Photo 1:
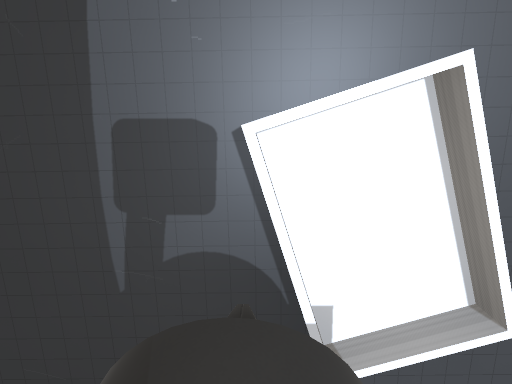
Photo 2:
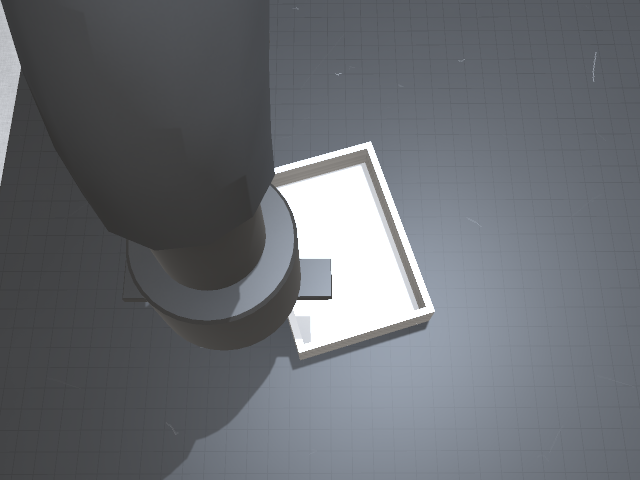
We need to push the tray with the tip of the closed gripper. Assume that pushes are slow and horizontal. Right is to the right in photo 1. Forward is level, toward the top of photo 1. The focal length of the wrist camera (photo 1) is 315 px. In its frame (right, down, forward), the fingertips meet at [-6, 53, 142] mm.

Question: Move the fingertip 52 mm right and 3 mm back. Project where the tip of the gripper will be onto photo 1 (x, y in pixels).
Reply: [357, 314]

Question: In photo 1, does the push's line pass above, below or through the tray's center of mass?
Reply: Below it

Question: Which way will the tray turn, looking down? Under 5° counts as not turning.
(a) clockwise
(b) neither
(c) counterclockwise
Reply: c
